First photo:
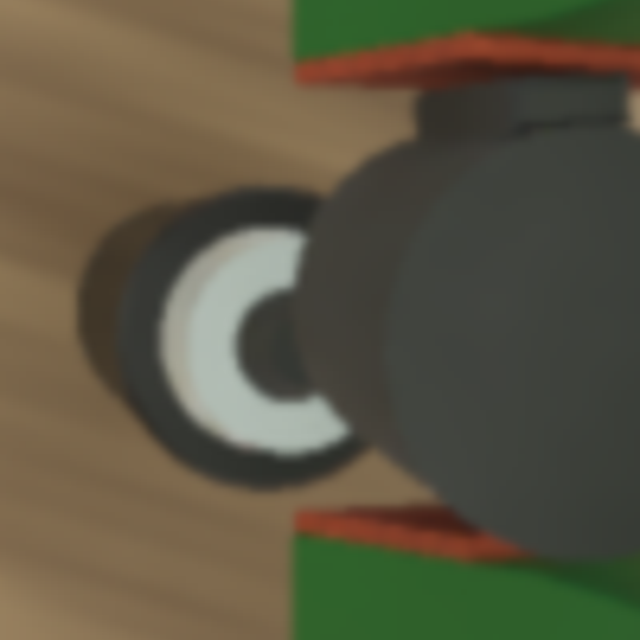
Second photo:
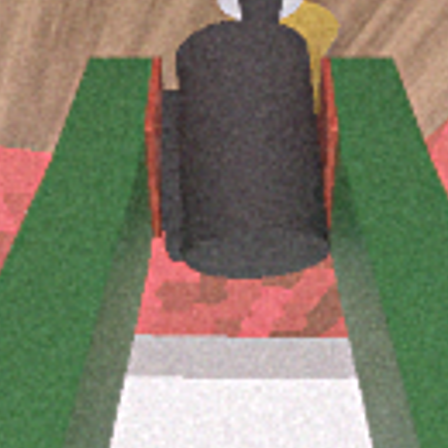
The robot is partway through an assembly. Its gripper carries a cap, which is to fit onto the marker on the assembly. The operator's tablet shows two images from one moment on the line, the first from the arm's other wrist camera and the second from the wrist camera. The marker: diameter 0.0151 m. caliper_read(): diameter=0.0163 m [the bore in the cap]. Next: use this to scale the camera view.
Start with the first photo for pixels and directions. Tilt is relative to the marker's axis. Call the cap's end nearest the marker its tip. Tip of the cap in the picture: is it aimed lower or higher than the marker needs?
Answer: higher

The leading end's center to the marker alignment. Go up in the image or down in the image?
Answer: Down

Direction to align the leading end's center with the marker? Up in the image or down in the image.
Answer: Down
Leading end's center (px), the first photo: (454, 300)
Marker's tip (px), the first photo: (307, 350)
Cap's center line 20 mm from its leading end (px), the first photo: (535, 325)
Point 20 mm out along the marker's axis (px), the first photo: (359, 367)
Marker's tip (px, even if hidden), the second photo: (261, 39)
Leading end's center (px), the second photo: (242, 53)
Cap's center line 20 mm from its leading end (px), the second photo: (251, 178)
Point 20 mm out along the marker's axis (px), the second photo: (266, 154)
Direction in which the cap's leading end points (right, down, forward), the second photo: [-0.06, -0.85, 0.53]
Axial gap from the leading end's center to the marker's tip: 7 mm
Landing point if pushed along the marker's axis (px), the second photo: (241, 12)
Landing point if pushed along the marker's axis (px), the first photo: (431, 297)
